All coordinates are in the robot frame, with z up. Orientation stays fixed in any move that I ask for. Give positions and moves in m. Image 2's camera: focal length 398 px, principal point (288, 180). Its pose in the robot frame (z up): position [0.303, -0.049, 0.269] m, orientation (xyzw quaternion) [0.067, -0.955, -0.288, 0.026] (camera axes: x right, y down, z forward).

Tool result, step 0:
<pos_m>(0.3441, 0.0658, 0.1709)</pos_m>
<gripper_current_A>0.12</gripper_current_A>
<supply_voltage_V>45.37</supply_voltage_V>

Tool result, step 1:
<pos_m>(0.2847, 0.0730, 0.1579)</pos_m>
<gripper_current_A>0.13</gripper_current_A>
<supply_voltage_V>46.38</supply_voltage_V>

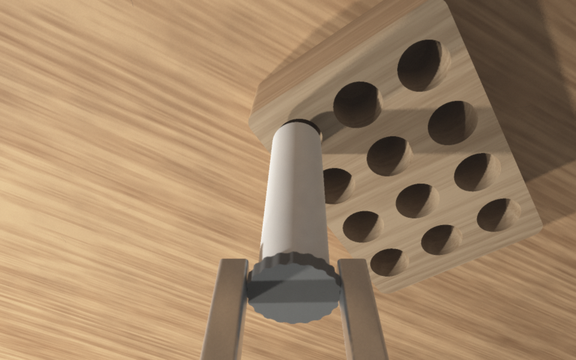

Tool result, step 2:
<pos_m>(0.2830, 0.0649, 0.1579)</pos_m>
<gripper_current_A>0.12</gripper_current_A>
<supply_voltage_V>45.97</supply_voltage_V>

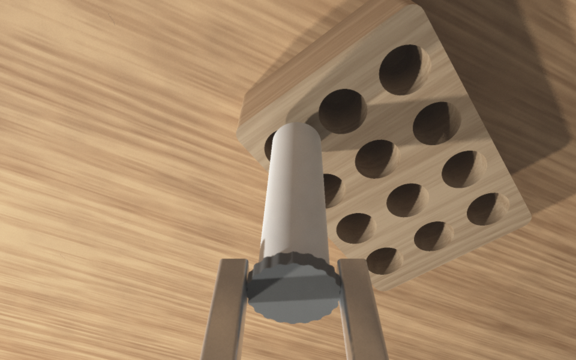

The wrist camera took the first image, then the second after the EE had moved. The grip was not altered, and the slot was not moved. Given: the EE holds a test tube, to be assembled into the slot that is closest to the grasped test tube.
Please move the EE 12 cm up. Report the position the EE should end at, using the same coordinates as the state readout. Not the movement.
(0.2830, 0.0649, 0.2779)
